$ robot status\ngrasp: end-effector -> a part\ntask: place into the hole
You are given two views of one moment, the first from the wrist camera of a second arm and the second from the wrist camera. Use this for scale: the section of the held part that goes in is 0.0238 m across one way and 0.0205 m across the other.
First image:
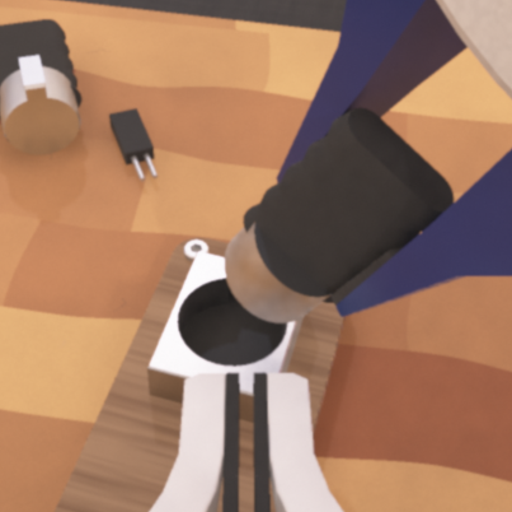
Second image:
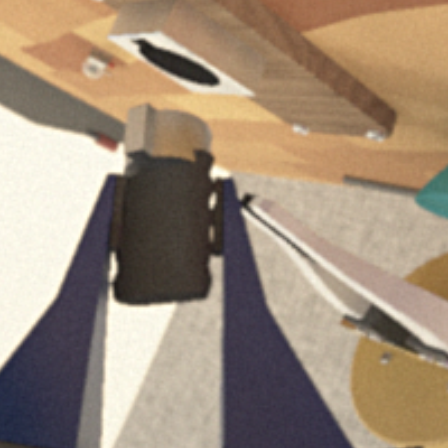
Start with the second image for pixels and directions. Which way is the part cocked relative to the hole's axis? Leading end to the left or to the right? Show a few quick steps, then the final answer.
Leading end at [170, 131]
30 mm back along its center line: [162, 246]
If it were straight, that would be at [121, 244]
The difference has a component of 36.3 px to the right
At about 4.45 px/mm, that's 36.3 / 4.45 = 8.2 mm
Its back end leans asin(8.2 / 30) = 16° that way, so its leading end points to the left
So: Left
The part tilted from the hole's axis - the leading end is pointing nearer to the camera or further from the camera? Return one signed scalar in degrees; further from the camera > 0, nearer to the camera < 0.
+24
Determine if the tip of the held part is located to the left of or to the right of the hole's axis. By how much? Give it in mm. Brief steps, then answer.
Leading end at [170, 131], hole at [179, 66]
Gap along the axis ≈ 17.4 mm
Pushed straight in, it lands at [196, 68]
Its miss has a component of 16.8 px to the right
Scale that way ≈ 3.91 px/mm
Offset = 16.8 / 3.91 = 4.3 mm
So: Right, 4.3 mm
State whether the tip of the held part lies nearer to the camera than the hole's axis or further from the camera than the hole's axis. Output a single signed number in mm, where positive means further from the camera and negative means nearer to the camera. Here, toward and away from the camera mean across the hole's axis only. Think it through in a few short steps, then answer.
The second image: leading end at [170, 131], hole at [179, 66]
The first image: leading end at [268, 276], hole at [232, 320]
Let g be the gap along the axis, d the offset away from the second image's camera, and s the offset to the right in the second image
s ≈ 4.3 mm
In the second image it looks 15.3 mm out along the axis: 0.96 g + 0.26 d = 15.3
In the first image it looks 6.7 mm across the axis (right is positive): -0.95 d + 0.31 s = 6.7
Solving: g = 17.5 mm, d = -5.6 mm
So: -5.6
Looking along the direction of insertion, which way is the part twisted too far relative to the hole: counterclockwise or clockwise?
clockwise
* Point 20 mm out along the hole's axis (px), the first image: [234, 257]
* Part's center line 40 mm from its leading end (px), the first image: [392, 167]
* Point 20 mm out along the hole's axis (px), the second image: [148, 136]
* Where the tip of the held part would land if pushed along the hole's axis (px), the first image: [264, 330]
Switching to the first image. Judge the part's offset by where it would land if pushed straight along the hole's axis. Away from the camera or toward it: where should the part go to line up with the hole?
Away from it
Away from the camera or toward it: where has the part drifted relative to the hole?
Toward it
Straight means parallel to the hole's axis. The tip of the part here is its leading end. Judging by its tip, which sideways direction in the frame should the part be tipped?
Right
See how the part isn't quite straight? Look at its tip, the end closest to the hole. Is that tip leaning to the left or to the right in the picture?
Left
